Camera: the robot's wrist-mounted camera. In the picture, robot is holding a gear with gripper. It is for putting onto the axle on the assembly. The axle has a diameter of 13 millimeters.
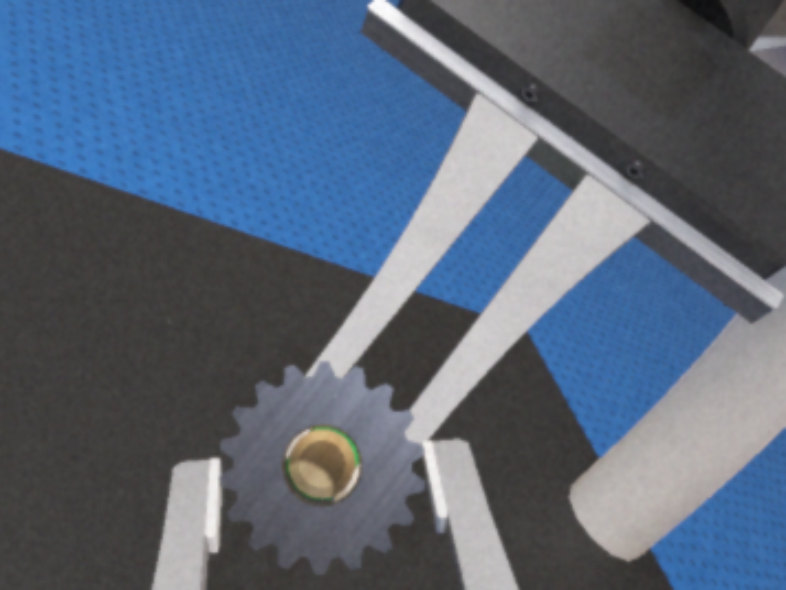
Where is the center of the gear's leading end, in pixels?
[322, 464]
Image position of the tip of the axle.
[322, 463]
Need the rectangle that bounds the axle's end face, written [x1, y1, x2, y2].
[299, 440, 345, 487]
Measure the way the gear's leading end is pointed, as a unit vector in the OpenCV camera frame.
[-0.01, 0.23, 0.97]
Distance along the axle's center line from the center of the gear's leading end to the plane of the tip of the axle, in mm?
Unclear when looking along the axis: about 7 to 27 mm. A look from the side would settle it.
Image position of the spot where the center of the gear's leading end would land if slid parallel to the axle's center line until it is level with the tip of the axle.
[322, 464]
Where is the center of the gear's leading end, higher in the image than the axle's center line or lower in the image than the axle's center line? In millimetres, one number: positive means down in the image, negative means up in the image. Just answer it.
0.1
